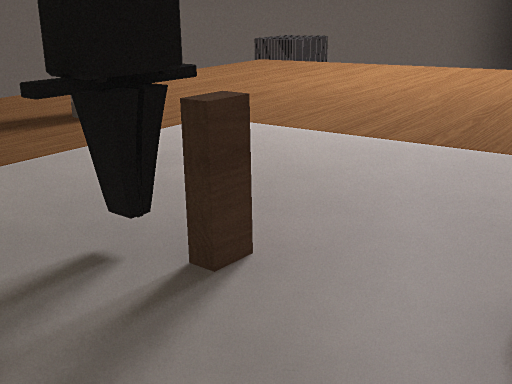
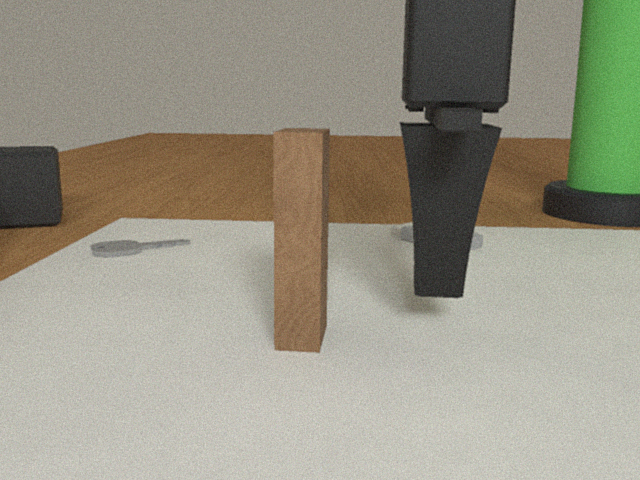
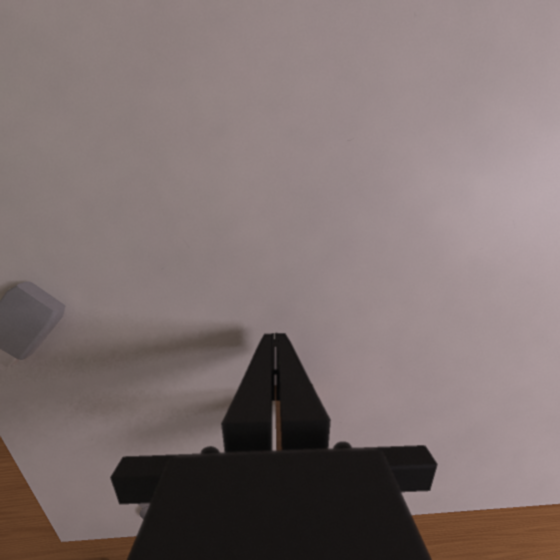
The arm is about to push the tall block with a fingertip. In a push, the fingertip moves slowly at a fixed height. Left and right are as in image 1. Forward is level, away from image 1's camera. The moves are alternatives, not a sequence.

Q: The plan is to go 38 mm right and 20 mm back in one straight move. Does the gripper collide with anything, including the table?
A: Yes.

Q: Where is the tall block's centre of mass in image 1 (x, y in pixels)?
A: (218, 180)

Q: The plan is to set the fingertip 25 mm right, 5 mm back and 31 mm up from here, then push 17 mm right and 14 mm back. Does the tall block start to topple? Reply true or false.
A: true

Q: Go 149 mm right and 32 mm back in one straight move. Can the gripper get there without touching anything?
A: No
